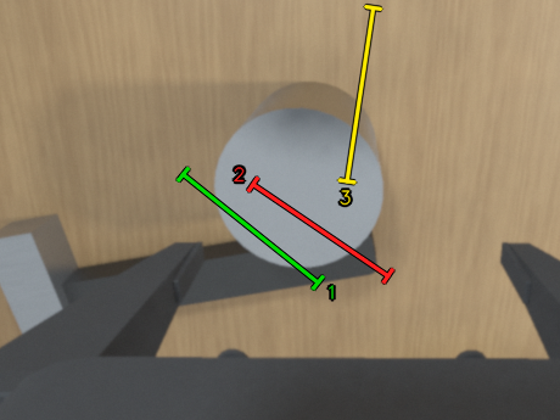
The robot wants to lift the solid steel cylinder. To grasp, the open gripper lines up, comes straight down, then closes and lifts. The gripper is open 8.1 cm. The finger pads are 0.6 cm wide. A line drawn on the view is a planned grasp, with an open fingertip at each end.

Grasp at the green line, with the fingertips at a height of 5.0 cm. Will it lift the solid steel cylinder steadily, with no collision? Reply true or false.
false
